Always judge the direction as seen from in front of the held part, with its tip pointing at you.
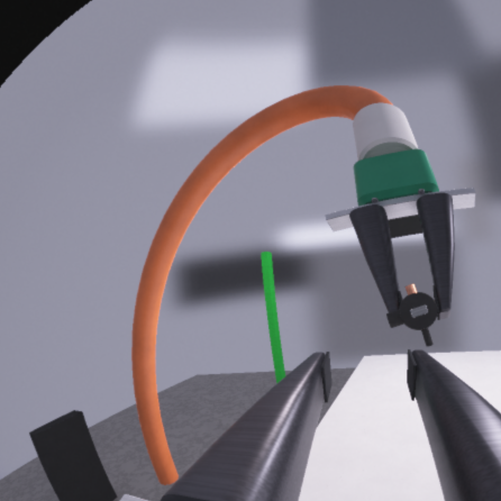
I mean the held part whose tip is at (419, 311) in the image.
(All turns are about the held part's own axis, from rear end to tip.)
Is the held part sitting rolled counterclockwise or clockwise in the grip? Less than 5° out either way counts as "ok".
counterclockwise
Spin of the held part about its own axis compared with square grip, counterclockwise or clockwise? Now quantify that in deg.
counterclockwise, 10°
